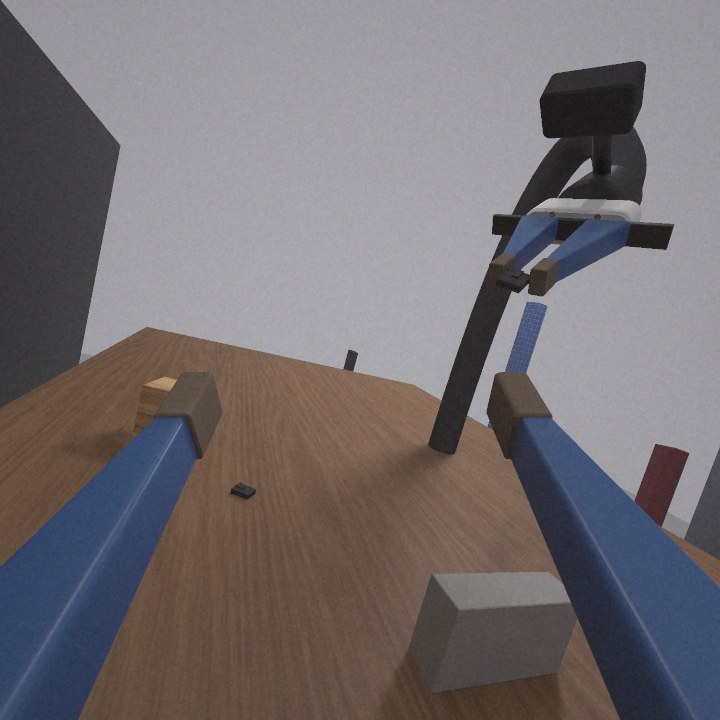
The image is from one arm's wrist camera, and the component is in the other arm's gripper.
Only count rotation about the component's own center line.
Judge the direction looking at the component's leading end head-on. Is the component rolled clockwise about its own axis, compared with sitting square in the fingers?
yes
